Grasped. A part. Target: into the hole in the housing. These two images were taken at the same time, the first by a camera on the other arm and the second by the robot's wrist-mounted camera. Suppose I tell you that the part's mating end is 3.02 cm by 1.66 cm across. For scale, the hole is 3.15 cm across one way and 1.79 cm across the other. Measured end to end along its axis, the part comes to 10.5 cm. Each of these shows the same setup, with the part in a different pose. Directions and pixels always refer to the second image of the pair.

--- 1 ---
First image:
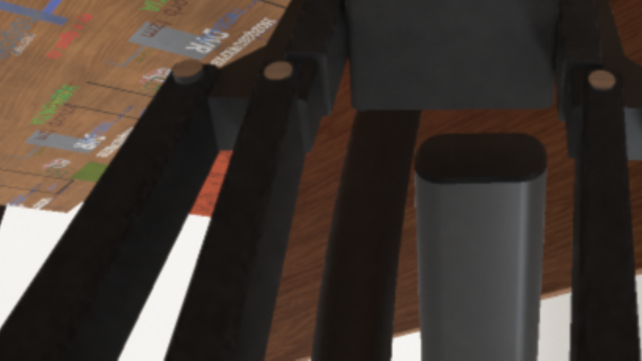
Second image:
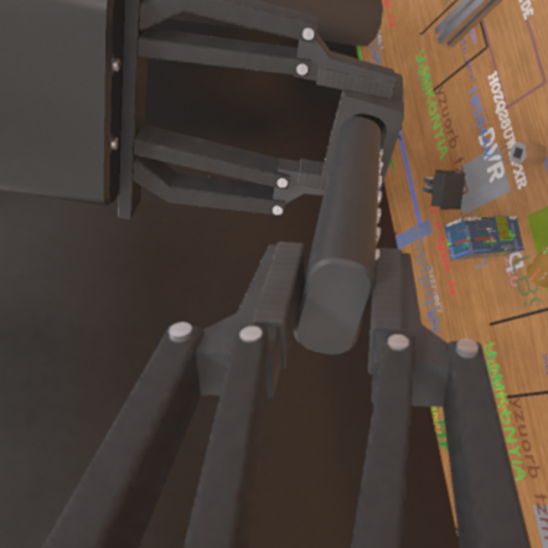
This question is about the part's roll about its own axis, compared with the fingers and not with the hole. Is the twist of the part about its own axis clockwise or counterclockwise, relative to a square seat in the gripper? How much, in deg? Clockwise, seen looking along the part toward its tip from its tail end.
Clockwise, 12°

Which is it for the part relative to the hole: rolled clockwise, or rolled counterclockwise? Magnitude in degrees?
0°

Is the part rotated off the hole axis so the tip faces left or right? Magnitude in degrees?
0°

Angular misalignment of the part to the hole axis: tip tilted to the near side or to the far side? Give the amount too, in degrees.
Far side, 1°

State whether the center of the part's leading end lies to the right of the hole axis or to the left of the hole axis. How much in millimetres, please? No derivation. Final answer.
Left, 2.4 mm

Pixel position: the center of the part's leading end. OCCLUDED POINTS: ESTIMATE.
[355, 151]

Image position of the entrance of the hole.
[361, 147]

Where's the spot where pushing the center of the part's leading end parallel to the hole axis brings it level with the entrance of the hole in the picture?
[357, 132]

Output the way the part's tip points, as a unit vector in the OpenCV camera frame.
[0.00, -0.47, 0.88]

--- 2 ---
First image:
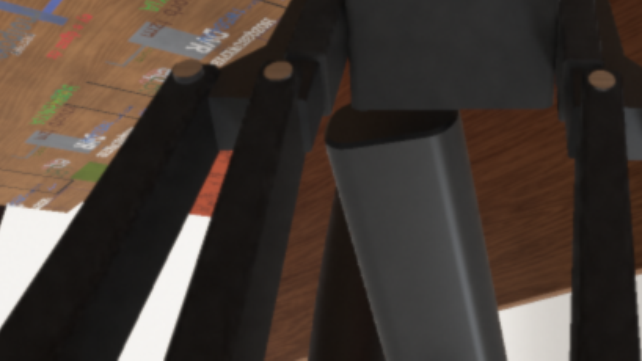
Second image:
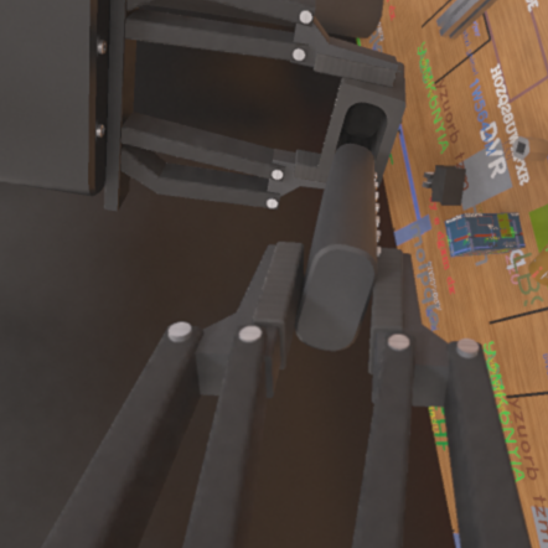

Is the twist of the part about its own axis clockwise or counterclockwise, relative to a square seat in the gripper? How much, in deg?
Clockwise, 14°

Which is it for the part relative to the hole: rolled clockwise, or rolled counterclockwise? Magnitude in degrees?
Clockwise, 1°

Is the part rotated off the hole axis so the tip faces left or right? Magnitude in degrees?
Left, 1°

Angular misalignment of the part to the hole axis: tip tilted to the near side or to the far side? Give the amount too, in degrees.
Far side, 9°

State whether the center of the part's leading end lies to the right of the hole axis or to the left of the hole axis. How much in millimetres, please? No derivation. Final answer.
Left, 2.6 mm

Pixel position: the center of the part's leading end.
[348, 178]

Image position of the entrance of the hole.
[360, 138]

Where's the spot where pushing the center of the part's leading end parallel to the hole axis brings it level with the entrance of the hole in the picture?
[350, 166]

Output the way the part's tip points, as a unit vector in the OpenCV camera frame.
[-0.04, -0.34, 0.94]

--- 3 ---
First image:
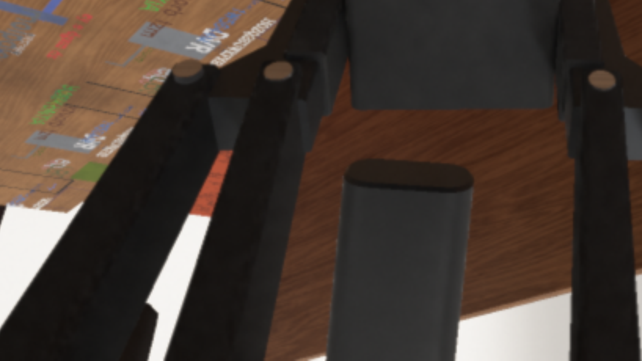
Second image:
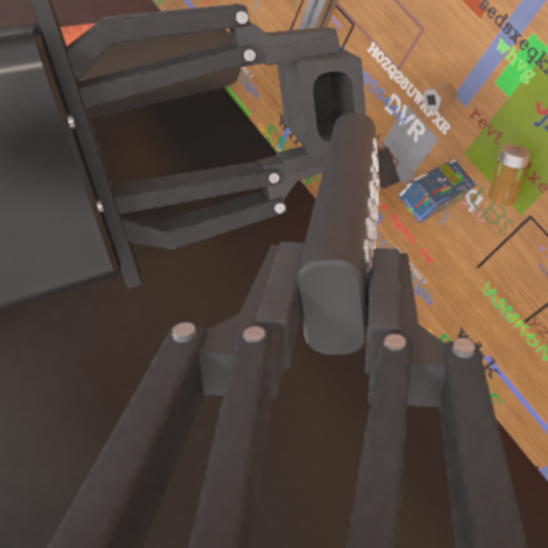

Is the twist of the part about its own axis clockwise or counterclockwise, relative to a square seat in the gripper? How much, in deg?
Counterclockwise, 7°

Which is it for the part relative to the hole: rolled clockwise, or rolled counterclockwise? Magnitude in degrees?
Counterclockwise, 1°

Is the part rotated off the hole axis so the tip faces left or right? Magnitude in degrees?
Right, 20°

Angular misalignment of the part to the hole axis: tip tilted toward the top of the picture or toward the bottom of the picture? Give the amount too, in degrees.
Up, 6°

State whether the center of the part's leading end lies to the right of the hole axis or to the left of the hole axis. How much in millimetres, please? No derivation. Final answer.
Right, 1.1 mm

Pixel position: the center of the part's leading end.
[356, 147]

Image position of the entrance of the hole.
[334, 107]

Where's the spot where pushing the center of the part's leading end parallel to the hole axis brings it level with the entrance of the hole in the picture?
[338, 130]

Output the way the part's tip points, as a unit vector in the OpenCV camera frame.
[0.00, -0.49, 0.87]

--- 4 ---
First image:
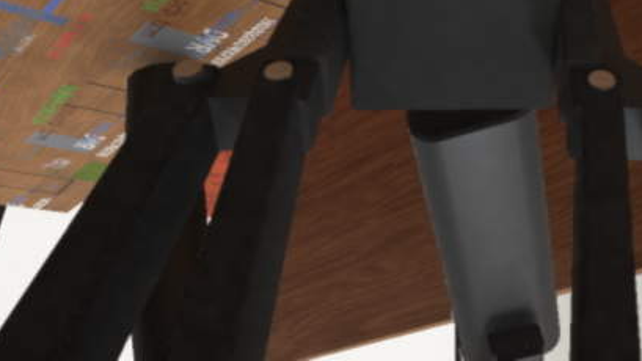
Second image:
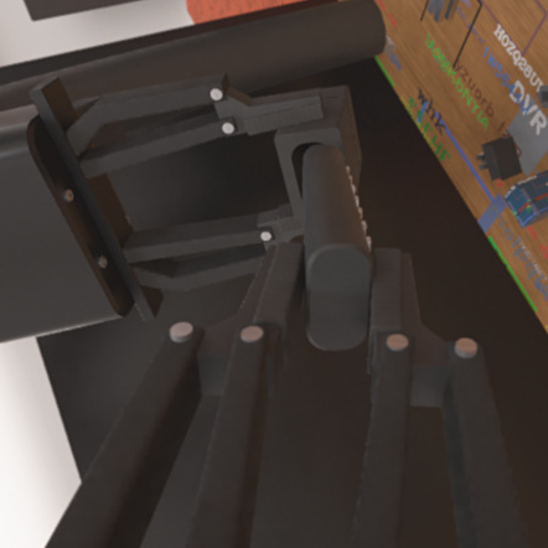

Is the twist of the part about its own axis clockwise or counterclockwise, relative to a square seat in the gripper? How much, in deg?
Counterclockwise, 1°

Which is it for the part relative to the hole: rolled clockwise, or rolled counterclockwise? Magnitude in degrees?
Clockwise, 12°

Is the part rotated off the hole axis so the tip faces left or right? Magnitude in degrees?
Left, 6°

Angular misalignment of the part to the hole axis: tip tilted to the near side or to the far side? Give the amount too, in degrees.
Far side, 11°

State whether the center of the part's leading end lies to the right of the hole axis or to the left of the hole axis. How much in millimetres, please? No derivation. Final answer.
Right, 3.3 mm

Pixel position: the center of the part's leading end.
[323, 179]

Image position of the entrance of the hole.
[316, 175]

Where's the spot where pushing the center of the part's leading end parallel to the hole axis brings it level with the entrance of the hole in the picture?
[326, 167]

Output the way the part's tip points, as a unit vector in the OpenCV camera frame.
[-0.15, -0.34, 0.93]

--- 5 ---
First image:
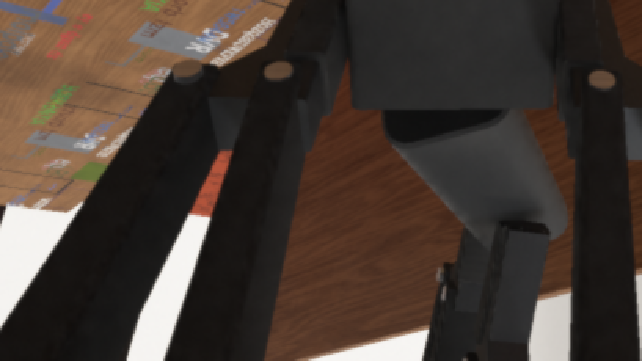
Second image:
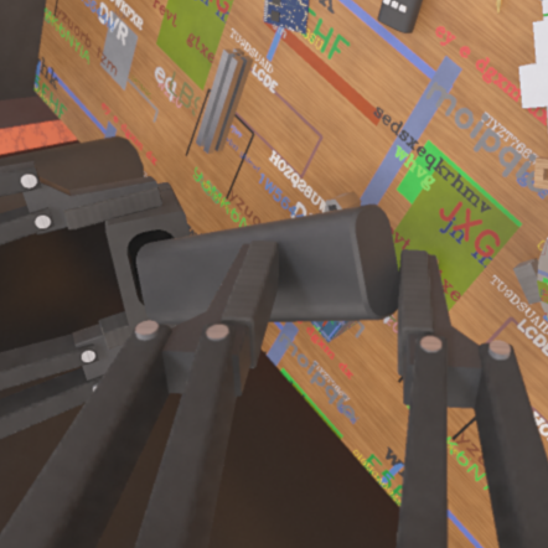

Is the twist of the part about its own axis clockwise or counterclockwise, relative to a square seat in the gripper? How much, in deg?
Counterclockwise, 21°

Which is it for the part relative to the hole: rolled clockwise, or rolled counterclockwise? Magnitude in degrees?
Clockwise, 6°

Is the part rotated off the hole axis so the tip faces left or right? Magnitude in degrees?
Left, 30°

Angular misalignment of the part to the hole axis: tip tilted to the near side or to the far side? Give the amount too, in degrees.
Far side, 15°

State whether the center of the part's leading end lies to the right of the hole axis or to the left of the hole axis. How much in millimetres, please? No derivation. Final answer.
Right, 0.1 mm

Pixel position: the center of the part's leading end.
[160, 282]

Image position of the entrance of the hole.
[157, 269]

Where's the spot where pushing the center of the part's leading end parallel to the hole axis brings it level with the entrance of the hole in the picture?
[158, 274]

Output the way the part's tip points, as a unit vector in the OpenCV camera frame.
[-0.78, 0.13, 0.61]
